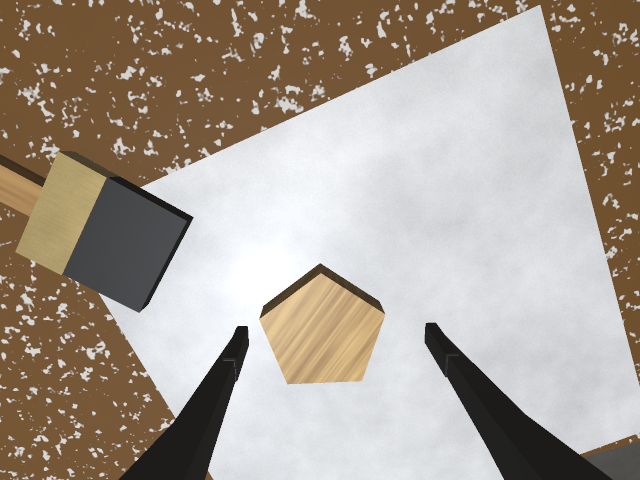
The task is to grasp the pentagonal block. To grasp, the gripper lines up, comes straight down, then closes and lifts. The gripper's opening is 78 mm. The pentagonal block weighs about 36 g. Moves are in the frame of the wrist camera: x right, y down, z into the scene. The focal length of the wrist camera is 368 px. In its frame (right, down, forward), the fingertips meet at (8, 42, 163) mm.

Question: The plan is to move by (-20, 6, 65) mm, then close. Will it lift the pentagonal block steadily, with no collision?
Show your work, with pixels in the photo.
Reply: Open fingertips: (237, 318) and (362, 315)
Their height above the table: -5 mm
Way in: a finger hits the pentagonal block at (376, 327).
Answer: No.

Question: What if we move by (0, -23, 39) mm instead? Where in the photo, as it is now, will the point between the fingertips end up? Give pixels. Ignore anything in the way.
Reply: (333, 273)

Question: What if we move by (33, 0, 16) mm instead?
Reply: (402, 325)

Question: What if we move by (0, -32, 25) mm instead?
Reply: (334, 258)

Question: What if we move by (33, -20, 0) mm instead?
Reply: (410, 289)
